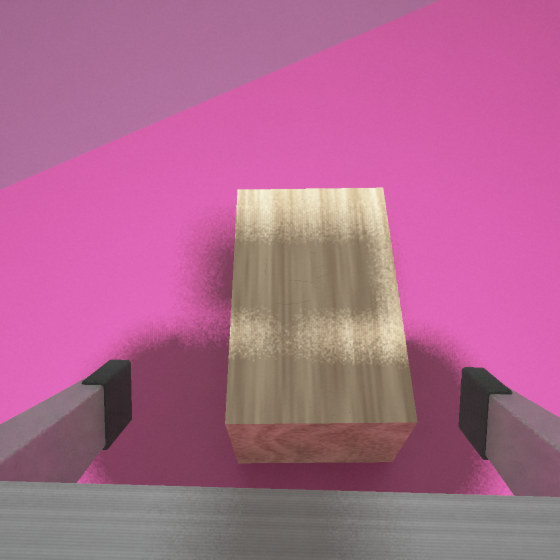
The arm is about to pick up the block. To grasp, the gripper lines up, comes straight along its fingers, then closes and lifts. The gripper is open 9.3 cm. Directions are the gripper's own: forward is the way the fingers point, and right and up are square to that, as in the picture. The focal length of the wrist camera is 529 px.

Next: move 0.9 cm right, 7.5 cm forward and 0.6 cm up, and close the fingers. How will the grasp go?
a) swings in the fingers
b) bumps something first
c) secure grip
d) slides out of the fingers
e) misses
c

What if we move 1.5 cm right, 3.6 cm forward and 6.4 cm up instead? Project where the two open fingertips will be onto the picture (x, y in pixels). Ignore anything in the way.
(204, 171) and (483, 174)

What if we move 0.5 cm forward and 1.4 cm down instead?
(138, 429) and (451, 437)

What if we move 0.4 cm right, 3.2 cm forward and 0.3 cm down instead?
(172, 367) and (442, 373)

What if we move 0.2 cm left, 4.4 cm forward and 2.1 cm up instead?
(163, 293) and (420, 298)

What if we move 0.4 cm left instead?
(117, 391) and (444, 398)

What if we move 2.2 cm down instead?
(133, 463) and (455, 471)

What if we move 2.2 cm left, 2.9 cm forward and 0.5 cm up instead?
(92, 346) and (367, 352)
